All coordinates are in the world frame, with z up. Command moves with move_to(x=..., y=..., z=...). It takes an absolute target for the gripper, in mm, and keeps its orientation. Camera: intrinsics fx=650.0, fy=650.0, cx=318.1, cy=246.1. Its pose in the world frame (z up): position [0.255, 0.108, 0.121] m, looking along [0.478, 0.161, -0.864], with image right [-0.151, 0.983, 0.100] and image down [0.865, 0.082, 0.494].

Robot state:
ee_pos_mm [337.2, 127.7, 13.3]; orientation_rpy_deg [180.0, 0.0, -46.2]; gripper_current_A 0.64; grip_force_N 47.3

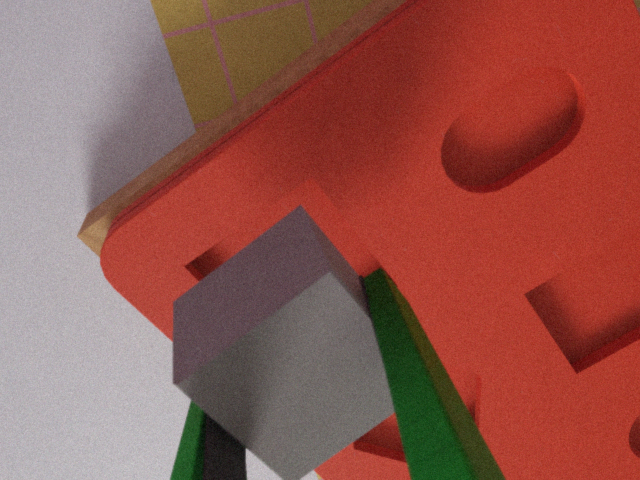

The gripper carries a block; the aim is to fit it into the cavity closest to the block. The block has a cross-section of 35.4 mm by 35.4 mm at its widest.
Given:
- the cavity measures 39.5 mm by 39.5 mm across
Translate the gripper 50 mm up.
move_to(x=337.2, y=127.7, z=63.3)

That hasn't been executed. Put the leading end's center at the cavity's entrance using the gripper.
move_to(x=340.5, y=131.6, z=-4.6)
